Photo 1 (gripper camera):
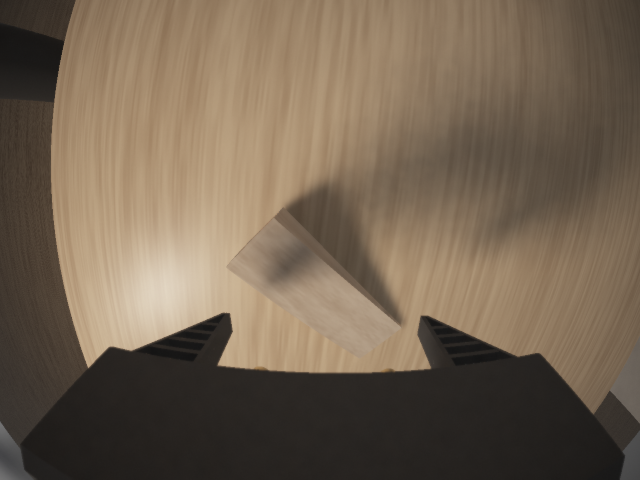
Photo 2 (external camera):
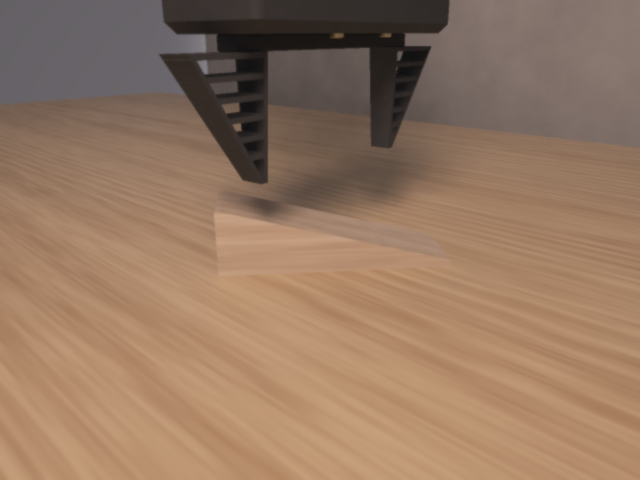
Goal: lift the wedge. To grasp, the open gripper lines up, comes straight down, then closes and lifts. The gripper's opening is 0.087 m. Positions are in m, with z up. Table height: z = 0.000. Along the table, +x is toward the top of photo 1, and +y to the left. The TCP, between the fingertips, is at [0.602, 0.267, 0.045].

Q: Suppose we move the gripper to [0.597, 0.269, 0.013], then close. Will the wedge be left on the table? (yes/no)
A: yes

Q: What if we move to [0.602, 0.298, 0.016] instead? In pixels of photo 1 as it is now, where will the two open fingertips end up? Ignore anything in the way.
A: [195, 292] and [348, 298]

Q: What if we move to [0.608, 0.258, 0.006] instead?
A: [265, 279] and [416, 280]
